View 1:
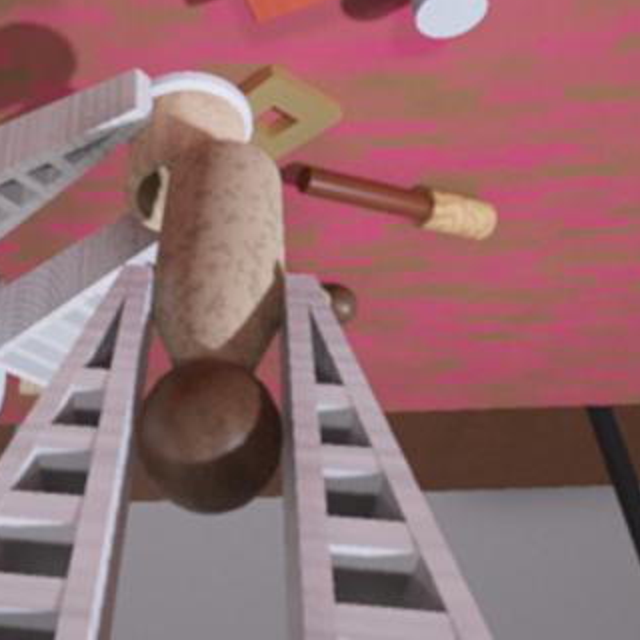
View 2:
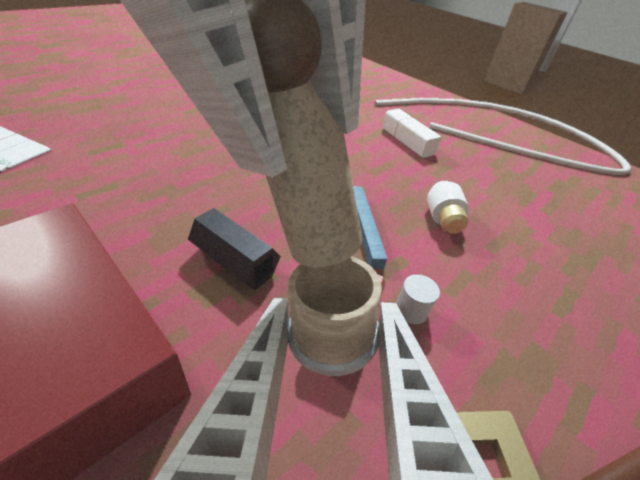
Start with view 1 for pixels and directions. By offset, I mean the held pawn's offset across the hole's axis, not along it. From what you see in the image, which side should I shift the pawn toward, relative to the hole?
The left
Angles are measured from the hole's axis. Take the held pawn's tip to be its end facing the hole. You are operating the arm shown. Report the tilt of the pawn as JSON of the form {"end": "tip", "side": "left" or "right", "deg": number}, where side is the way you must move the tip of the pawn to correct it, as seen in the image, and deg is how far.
{"end": "tip", "side": "left", "deg": 5}
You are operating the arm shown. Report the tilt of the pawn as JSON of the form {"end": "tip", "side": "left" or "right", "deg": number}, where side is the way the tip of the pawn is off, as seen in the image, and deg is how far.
{"end": "tip", "side": "right", "deg": 5}
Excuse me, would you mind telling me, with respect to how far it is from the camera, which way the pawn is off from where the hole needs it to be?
Too near the camera
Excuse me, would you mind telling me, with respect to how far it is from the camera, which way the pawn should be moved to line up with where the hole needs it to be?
Farther from the camera
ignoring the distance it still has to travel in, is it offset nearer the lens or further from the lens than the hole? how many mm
nearer the lens, 9 mm
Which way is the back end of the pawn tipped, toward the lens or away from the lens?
Toward the lens
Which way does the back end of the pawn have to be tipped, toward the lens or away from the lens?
Away from the lens
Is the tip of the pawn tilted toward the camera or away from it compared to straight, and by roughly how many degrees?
Away from the camera, 11°
